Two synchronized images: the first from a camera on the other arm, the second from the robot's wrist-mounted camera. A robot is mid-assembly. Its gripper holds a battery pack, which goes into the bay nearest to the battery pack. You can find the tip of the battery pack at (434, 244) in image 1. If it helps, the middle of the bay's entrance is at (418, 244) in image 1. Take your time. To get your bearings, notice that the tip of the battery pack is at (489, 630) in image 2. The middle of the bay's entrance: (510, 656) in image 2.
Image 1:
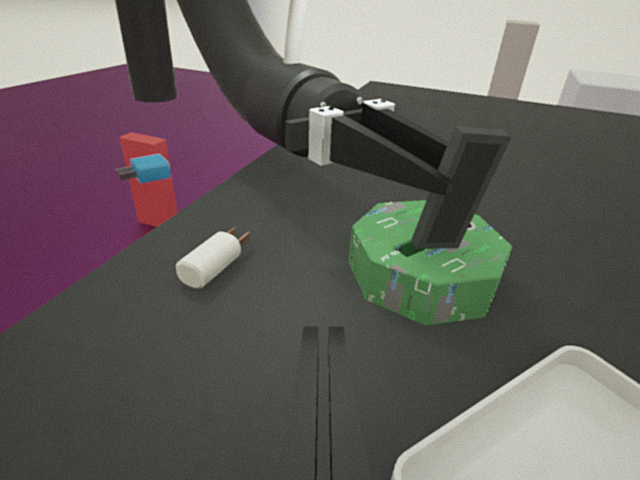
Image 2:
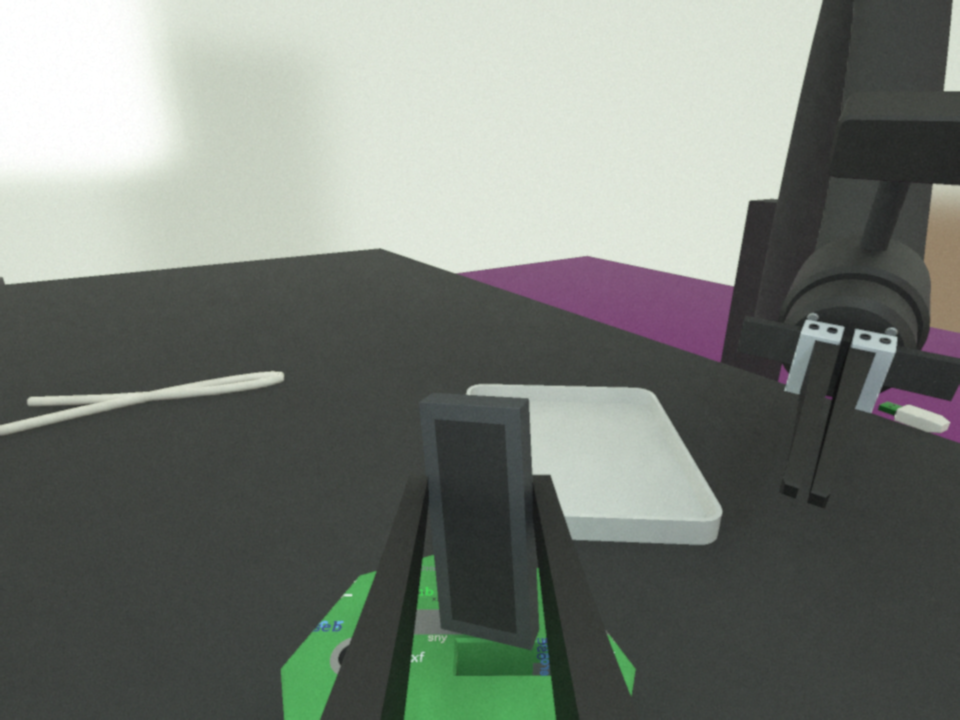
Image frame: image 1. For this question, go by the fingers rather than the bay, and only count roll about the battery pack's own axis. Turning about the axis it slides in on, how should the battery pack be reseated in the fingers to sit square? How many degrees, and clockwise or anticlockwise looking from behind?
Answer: 21 degrees anticlockwise

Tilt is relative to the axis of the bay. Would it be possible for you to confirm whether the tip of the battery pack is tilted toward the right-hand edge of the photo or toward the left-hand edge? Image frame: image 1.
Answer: It is tilted toward the left-hand edge.

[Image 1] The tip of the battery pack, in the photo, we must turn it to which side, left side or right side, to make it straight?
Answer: right

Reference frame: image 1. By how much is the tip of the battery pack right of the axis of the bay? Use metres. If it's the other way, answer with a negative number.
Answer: +0.0099

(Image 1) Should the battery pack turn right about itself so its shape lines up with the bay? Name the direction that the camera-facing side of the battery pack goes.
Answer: yes

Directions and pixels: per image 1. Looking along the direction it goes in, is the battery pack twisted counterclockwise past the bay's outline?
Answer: No.

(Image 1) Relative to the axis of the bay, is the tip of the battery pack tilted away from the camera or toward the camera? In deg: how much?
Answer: away, 1°
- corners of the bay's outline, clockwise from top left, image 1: (394, 247), (429, 233), (442, 241), (406, 256)
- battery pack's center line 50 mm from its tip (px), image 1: (464, 176)
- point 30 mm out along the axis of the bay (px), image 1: (427, 203)
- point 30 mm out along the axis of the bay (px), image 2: (512, 579)
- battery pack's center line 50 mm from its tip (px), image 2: (479, 487)
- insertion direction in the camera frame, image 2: [0.00, 0.93, 0.36]
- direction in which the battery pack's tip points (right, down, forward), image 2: [0.06, 0.97, 0.24]
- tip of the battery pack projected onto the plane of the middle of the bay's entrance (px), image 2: (489, 635)
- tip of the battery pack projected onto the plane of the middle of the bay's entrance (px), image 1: (433, 247)
